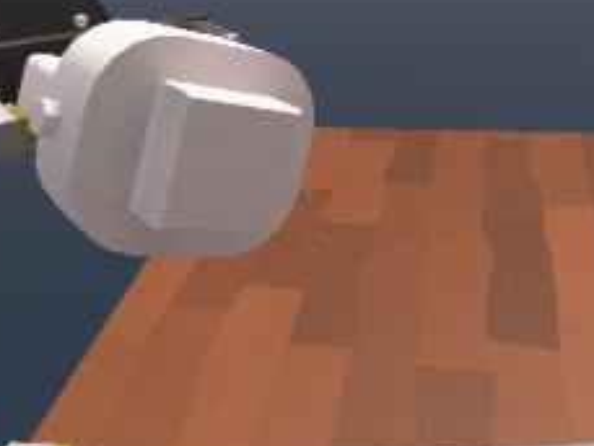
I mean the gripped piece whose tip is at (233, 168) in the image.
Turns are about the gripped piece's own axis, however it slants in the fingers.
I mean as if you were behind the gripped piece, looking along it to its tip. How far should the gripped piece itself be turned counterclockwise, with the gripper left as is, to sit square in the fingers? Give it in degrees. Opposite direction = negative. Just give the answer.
-20
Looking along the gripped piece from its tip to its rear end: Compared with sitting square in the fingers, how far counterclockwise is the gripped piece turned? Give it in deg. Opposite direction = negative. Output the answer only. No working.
-20
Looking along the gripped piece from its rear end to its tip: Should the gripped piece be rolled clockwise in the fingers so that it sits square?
yes
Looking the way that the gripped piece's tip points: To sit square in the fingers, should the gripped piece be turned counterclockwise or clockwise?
clockwise
